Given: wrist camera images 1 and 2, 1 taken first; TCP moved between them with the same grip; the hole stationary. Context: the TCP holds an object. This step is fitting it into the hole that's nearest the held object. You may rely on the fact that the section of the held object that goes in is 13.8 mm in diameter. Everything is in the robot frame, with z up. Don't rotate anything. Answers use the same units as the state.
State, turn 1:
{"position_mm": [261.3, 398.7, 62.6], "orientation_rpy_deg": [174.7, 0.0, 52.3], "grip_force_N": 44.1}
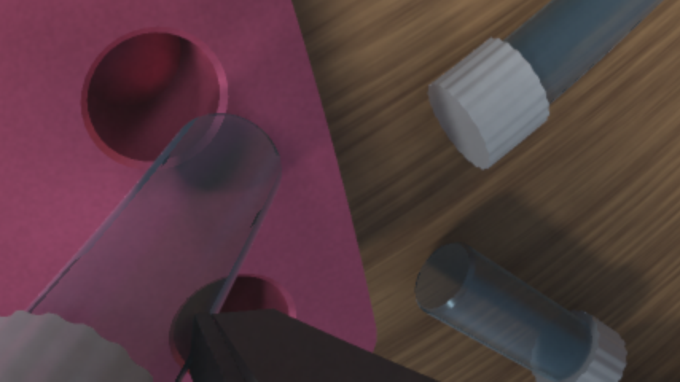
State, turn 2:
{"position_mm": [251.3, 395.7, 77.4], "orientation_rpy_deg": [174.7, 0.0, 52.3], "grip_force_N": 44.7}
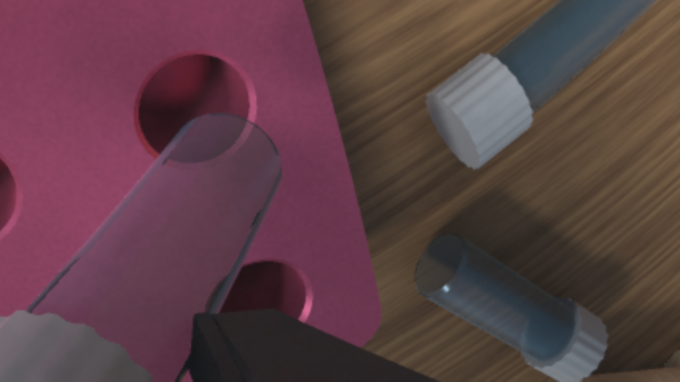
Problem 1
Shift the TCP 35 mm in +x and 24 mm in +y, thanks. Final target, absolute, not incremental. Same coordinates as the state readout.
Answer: [286.3, 419.7, 77.4]
